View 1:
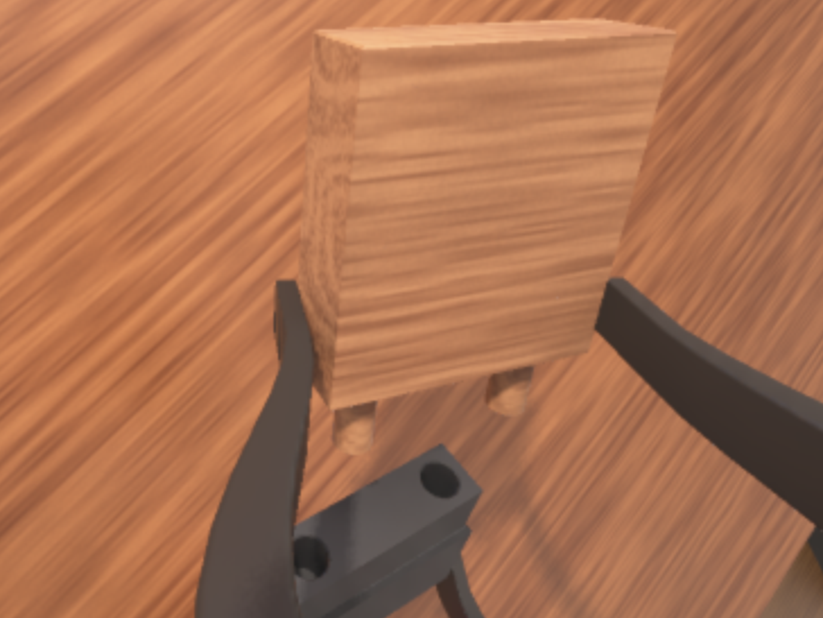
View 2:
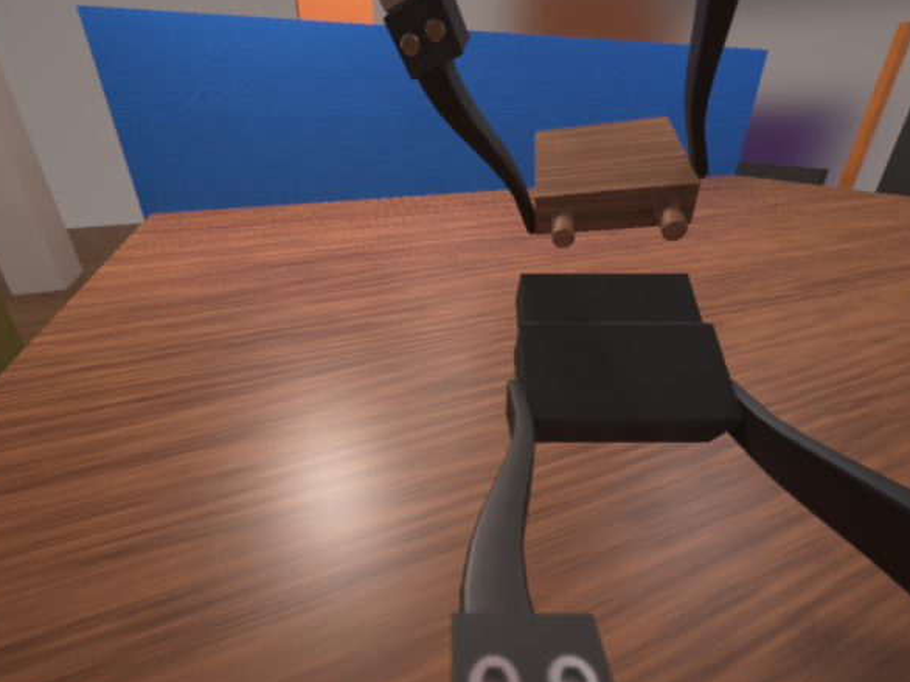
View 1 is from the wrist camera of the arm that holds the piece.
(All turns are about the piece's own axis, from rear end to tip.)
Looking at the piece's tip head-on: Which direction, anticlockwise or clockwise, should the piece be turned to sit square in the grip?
Anticlockwise
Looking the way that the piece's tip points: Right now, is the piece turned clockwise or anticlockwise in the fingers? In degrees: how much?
Anticlockwise, 16°
